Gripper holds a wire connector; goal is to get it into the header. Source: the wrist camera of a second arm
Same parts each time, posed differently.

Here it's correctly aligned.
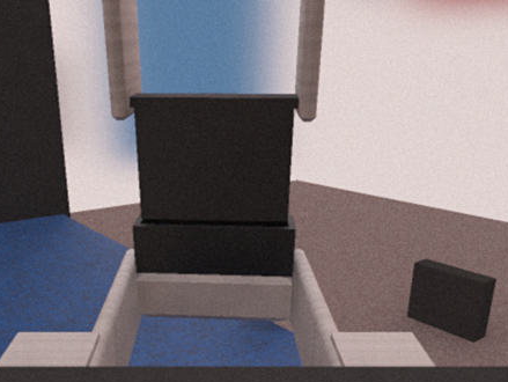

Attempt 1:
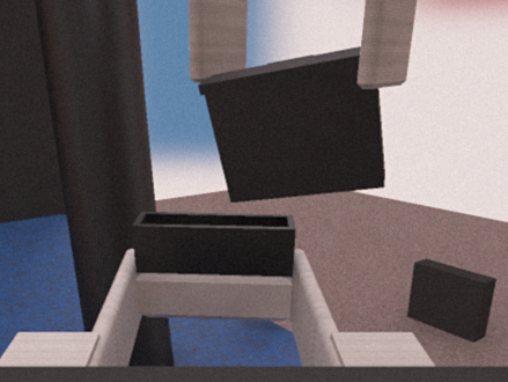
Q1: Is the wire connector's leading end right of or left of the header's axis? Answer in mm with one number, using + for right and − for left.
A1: 20
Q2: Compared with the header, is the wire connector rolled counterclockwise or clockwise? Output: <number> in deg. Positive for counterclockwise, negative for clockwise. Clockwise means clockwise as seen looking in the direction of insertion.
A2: -13
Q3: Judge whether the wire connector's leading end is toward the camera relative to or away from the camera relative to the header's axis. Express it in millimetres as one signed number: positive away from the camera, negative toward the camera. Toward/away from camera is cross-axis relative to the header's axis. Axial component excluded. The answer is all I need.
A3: -1
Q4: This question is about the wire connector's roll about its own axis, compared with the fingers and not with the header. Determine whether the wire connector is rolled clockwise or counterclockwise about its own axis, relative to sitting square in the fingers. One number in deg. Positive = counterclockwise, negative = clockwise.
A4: 20
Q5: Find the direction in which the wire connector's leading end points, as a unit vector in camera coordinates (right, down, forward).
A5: [0.23, 0.82, 0.52]

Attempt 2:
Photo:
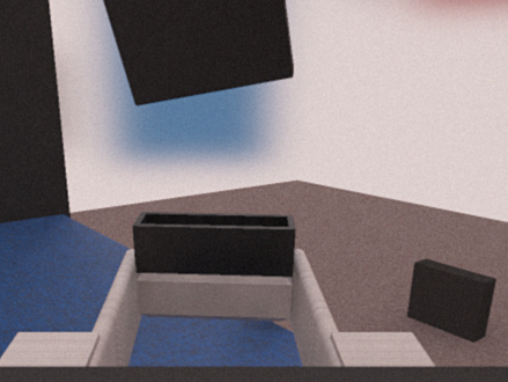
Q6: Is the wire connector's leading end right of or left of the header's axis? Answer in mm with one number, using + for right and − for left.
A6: 0
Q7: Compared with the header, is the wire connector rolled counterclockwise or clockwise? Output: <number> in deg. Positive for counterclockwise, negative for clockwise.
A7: -5
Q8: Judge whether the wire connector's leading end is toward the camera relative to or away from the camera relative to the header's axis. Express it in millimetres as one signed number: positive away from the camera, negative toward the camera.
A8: 0
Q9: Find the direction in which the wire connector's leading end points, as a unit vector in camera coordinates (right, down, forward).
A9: [0.21, 0.79, 0.57]

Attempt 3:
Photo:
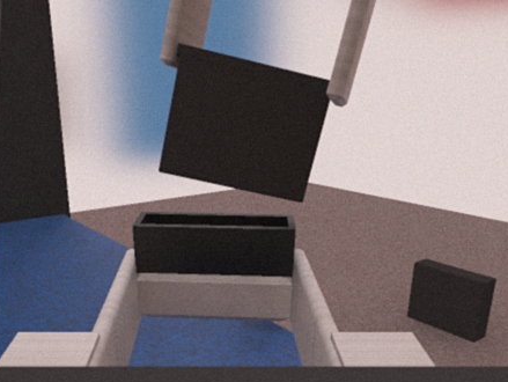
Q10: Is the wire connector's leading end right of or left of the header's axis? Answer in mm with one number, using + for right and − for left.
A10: 3
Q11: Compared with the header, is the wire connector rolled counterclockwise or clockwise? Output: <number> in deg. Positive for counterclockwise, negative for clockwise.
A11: 6
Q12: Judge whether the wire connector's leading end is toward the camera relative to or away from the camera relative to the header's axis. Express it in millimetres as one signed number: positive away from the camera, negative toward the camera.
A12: 2
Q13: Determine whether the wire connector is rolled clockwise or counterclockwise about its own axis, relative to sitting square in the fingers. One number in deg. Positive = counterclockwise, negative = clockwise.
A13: 20
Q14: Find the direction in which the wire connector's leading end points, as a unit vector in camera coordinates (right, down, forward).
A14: [-0.22, 0.93, 0.28]

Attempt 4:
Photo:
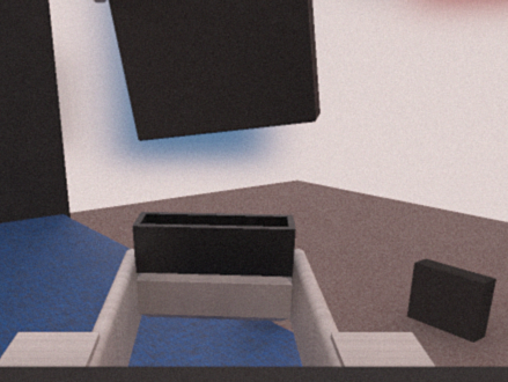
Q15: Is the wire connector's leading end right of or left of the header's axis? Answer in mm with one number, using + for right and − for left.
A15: 2
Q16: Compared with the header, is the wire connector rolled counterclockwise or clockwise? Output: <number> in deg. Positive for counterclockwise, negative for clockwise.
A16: -12
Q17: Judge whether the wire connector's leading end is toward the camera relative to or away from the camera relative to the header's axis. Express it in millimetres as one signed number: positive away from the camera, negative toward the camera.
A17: -17
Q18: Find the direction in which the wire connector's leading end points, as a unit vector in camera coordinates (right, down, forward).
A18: [0.15, 0.90, 0.42]

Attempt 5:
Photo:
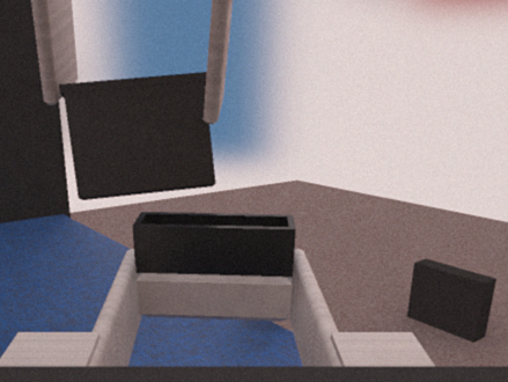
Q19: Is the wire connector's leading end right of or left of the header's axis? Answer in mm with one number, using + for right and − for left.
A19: -15
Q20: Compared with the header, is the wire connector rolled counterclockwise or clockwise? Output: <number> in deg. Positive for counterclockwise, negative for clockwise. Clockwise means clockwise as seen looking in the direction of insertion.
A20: 11
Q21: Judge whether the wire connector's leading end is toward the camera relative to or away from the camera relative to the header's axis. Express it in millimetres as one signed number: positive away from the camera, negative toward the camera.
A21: 11
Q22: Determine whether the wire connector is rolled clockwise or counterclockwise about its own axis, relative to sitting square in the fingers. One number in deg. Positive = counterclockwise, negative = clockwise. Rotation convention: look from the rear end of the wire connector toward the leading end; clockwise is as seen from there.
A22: 8
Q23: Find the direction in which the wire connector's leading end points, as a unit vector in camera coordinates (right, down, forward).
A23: [0.11, 0.99, 0.12]

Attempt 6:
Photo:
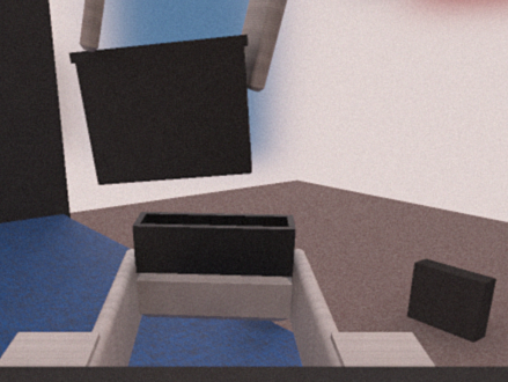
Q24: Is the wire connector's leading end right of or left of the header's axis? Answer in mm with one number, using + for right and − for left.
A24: -8
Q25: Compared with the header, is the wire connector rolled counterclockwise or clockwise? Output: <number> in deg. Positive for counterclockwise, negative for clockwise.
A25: 0
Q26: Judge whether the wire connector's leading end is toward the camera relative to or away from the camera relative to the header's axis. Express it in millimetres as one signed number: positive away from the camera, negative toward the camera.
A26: -2
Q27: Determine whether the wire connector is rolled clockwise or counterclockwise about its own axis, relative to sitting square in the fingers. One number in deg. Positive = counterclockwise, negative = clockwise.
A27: -16
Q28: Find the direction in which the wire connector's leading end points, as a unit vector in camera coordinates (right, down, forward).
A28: [0.09, 0.91, 0.41]
